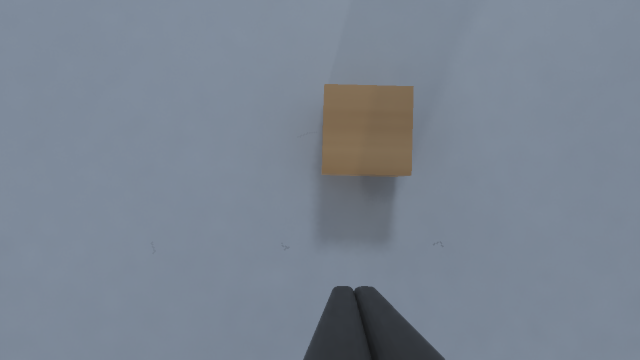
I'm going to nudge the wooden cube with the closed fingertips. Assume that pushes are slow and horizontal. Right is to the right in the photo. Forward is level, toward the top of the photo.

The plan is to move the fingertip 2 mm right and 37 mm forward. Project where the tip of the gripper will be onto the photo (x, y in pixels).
(362, 164)

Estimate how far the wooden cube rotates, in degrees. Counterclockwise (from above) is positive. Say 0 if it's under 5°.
0
